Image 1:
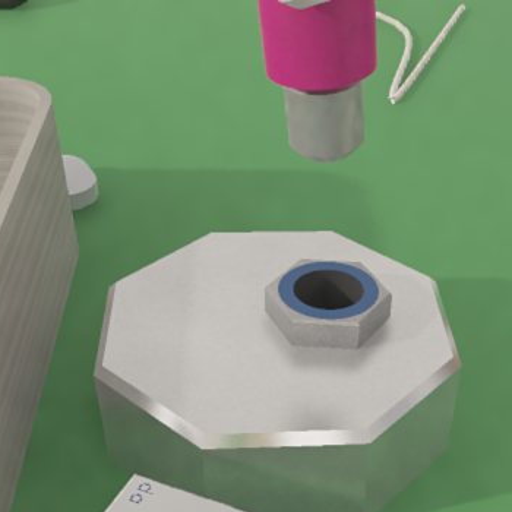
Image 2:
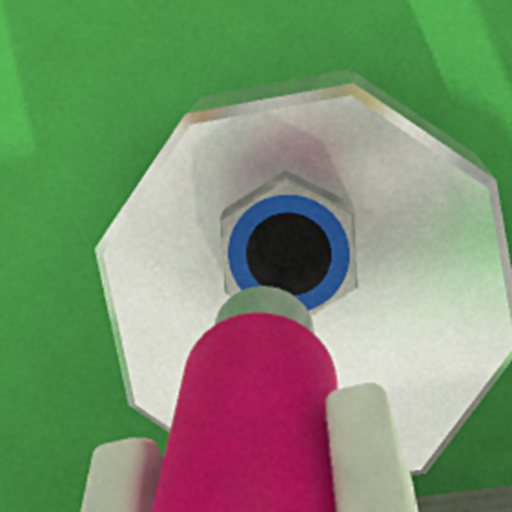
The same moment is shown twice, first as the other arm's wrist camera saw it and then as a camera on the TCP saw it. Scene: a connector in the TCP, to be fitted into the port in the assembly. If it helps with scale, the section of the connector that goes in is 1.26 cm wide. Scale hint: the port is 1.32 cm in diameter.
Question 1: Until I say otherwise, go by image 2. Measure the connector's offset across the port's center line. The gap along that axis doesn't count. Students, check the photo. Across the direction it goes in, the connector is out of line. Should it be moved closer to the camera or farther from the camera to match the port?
Closer
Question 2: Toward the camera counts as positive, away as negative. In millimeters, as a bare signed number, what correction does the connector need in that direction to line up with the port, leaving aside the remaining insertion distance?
1.6
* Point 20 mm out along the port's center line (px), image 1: (332, 191)
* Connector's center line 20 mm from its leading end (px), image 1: (318, 27)
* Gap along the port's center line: 26.6 mm
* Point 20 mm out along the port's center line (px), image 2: (282, 298)
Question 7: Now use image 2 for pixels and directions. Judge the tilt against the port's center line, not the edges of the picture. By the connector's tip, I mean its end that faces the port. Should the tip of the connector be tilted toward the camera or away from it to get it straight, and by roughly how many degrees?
Away from the camera, 6°
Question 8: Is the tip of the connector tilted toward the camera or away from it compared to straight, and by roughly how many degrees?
Toward the camera, 6°
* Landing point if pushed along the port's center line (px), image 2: (275, 262)
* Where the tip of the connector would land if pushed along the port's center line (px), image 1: (322, 282)
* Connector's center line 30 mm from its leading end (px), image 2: (253, 470)
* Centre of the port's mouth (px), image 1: (328, 289)
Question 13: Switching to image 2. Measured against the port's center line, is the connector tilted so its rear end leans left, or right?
Right
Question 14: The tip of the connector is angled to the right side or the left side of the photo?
It is angled to the left side.
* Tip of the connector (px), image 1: (327, 149)
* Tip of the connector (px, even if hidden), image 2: (264, 326)
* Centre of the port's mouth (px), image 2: (288, 254)
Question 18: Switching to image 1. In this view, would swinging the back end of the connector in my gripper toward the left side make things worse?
Yes
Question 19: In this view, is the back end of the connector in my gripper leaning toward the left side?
Yes
